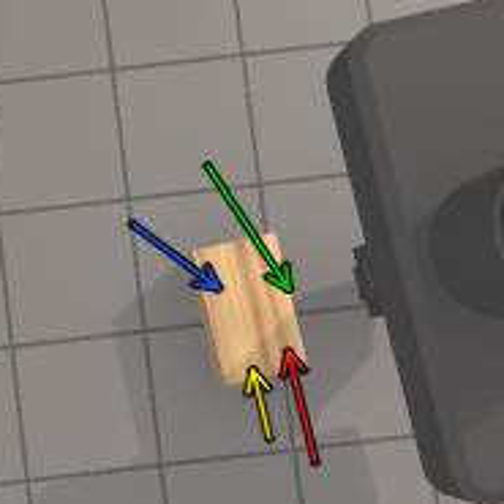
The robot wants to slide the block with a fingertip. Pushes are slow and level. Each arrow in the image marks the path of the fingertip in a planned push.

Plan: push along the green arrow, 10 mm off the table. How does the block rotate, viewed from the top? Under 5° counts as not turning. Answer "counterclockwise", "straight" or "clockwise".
clockwise
